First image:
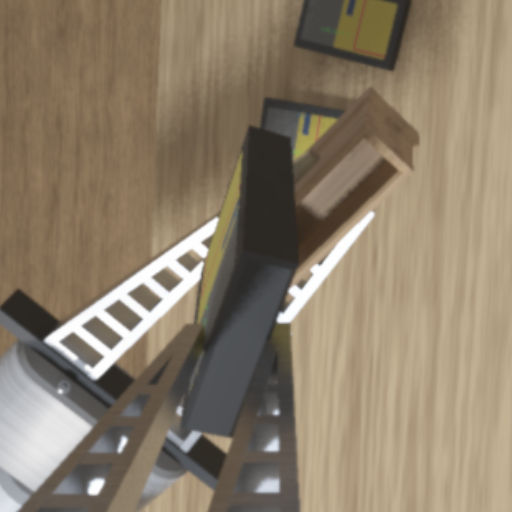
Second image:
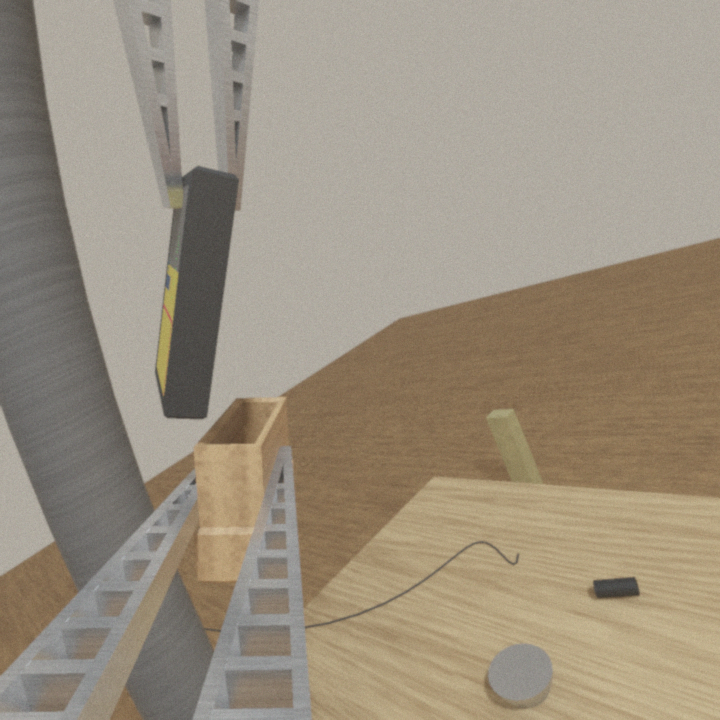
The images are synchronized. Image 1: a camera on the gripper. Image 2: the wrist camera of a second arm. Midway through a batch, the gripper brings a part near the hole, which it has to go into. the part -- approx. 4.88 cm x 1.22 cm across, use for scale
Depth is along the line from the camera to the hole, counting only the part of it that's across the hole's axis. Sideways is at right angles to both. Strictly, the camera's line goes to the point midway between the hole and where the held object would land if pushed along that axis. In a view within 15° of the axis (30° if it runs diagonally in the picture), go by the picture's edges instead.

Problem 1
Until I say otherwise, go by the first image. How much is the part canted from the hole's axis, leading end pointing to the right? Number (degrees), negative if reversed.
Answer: -11
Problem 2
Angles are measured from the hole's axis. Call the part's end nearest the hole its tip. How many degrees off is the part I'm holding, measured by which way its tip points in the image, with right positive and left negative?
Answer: -11°
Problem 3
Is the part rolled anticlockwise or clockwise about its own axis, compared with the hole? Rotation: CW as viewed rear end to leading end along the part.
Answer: anticlockwise
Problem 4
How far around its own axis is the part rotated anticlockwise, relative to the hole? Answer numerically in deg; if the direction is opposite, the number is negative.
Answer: 24
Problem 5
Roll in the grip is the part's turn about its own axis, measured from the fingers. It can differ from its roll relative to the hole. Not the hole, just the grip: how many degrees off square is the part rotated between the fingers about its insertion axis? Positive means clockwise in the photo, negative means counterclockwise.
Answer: 23°
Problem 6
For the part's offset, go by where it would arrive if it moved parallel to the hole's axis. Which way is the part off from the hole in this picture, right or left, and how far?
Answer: Left, 22.6 mm
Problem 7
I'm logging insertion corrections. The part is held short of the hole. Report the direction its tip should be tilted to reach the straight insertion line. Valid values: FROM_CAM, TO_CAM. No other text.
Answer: FROM_CAM
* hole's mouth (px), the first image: (323, 212)
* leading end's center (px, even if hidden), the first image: (244, 203)
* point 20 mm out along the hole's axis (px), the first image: (316, 237)
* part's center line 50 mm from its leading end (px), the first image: (239, 299)
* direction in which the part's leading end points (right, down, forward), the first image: [-0.13, -0.43, 0.89]
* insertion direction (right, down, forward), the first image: [0.01, -0.32, 0.95]
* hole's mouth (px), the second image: (246, 418)
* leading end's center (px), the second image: (177, 395)
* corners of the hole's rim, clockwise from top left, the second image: (242, 399), (277, 399), (253, 442), (206, 443)
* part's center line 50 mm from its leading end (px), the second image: (196, 244)
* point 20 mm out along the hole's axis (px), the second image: (243, 363)
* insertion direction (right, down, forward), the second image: [0.02, 0.98, 0.19]
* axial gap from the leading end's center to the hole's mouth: 11.4 mm
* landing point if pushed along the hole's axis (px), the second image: (180, 428)
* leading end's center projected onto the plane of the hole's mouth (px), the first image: (251, 190)
